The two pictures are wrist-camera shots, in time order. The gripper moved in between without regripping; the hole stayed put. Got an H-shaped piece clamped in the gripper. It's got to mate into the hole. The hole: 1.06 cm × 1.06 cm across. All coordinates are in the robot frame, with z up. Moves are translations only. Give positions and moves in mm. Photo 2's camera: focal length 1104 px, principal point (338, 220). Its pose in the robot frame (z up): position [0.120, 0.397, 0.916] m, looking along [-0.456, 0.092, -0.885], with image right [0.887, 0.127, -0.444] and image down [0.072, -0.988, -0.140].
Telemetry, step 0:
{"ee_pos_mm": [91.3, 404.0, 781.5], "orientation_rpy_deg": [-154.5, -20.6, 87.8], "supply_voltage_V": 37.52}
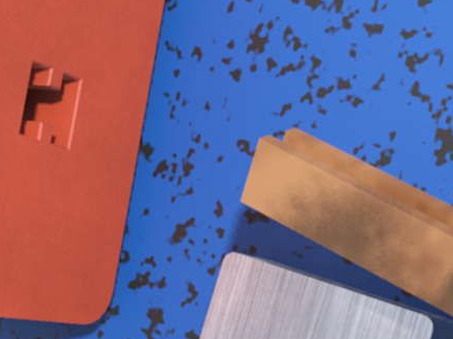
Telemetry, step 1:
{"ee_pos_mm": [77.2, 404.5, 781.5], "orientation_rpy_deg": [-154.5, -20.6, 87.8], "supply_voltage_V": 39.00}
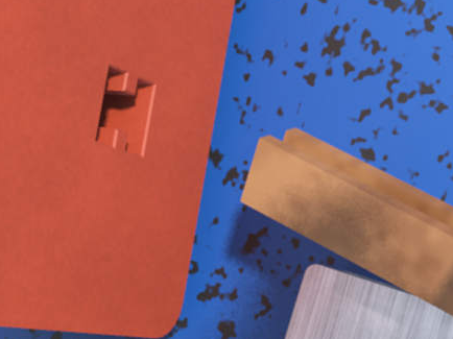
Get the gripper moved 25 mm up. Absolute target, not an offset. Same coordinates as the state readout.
[77.2, 404.5, 806.5]
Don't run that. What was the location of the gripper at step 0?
[91.3, 404.0, 781.5]
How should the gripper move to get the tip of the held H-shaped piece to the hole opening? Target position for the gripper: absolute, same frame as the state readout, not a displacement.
[53.4, 410.6, 783.0]
